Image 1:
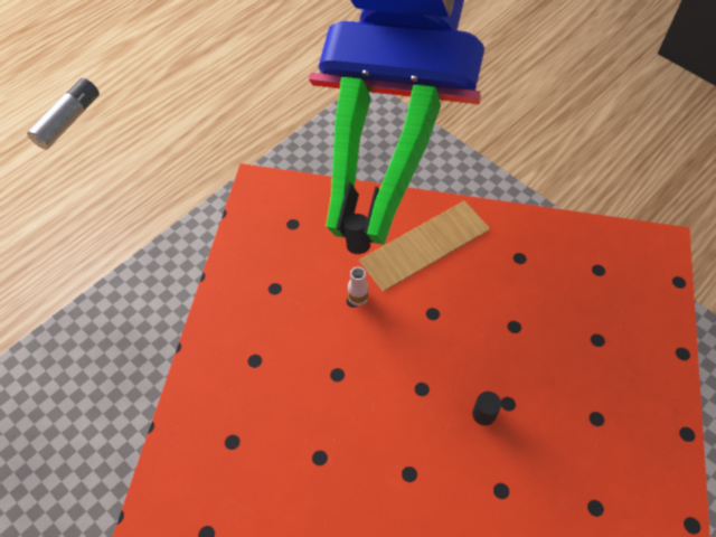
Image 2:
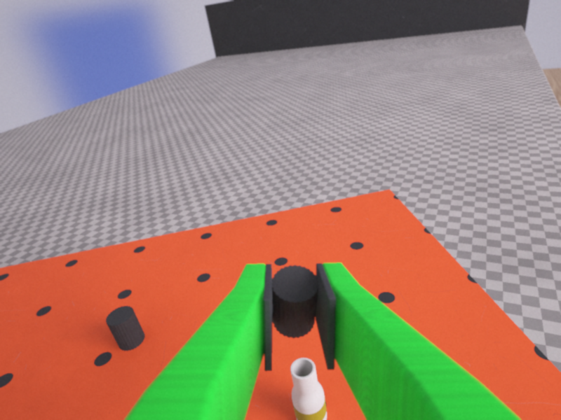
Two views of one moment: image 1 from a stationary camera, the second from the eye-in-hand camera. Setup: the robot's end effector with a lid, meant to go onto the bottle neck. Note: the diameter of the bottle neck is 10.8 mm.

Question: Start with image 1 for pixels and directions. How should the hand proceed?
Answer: Tilt the lid's top 4° right and 13° towards the camera, pivoting on its lower end. Move the lid 0.6 mm left and 2.3 mm towards the camera. Then push it straight on.
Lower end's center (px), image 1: [358, 246]
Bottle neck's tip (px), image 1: [358, 273]
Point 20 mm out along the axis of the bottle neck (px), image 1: [357, 258]
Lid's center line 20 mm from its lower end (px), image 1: [356, 223]
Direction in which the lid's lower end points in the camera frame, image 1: [0.08, 0.70, 0.71]
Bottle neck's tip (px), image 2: [302, 367]
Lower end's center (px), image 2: [293, 319]
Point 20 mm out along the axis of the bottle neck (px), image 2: [296, 335]
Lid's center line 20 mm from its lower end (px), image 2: [294, 286]
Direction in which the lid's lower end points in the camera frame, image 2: [0.00, 0.76, 0.65]
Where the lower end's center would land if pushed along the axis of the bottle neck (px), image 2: [303, 372]
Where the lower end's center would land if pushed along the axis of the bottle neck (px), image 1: [358, 270]
